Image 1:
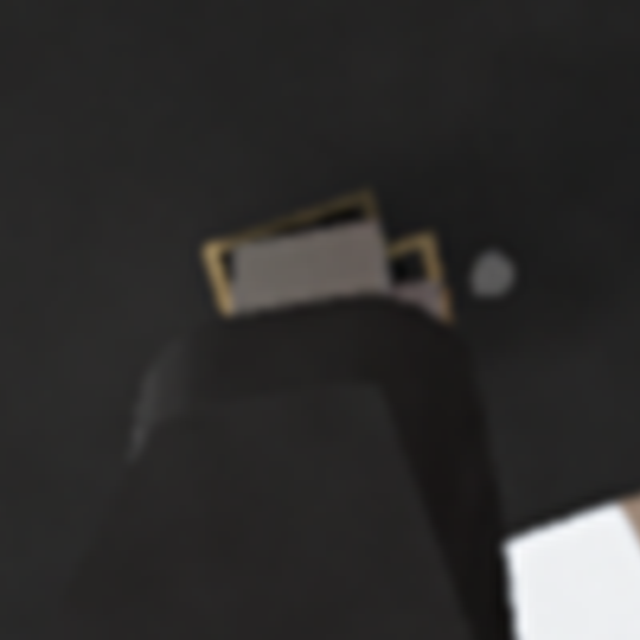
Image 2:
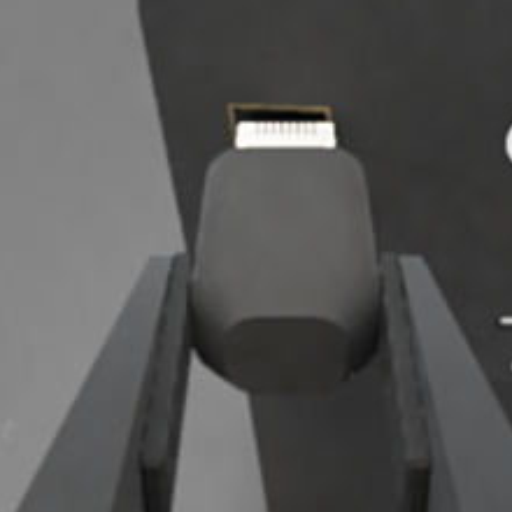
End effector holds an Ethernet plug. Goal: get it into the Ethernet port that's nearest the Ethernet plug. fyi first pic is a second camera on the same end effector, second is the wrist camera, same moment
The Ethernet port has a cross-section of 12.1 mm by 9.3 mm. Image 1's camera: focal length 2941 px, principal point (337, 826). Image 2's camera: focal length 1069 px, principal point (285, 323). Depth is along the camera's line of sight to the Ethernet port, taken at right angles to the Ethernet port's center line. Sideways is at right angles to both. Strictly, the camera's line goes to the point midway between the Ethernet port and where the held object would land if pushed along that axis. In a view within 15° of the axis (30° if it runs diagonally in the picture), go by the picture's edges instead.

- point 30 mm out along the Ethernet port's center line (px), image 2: (231, 295)
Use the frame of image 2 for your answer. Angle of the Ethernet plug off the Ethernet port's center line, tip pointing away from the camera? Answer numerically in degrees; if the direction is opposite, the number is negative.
+15.8
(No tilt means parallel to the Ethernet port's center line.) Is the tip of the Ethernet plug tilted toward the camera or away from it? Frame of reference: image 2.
away
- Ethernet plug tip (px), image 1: (330, 347)
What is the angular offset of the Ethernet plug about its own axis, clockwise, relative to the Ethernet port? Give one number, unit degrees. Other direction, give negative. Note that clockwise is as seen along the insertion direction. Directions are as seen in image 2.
+3.6
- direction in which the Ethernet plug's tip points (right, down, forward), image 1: [0.00, -0.55, 0.83]
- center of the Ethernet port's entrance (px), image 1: (319, 333)
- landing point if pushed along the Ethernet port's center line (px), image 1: (313, 313)
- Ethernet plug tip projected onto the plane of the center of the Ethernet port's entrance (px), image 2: (290, 132)
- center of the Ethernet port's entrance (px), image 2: (281, 132)
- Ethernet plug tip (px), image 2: (285, 146)
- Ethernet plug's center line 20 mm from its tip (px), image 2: (285, 221)
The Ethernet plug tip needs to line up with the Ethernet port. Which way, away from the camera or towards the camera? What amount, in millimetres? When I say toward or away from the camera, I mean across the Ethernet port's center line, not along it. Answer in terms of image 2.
0 mm
